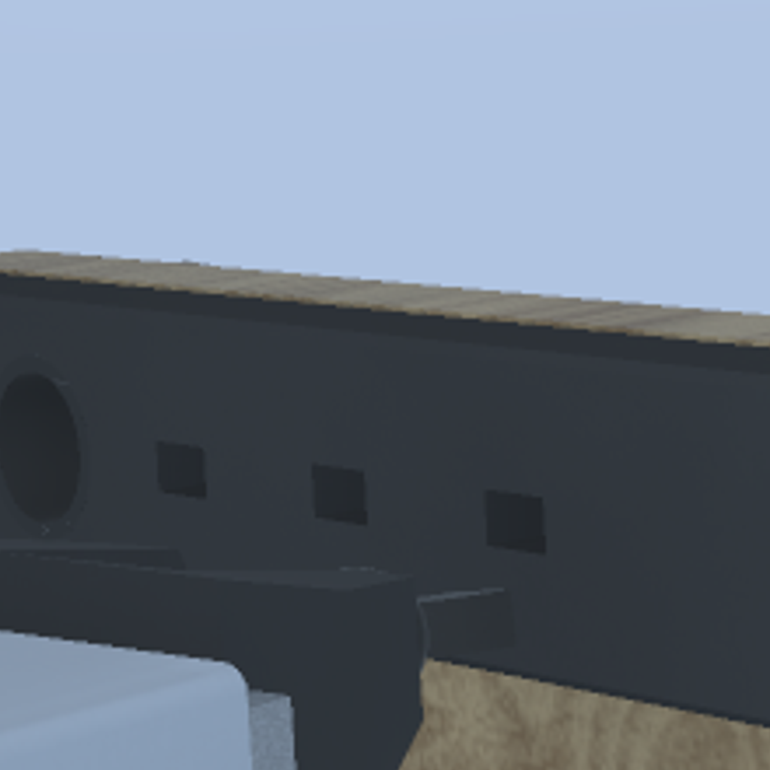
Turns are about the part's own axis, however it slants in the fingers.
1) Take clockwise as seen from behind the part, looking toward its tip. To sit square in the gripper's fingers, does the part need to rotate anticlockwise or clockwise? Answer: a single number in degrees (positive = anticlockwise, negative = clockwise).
-8.3
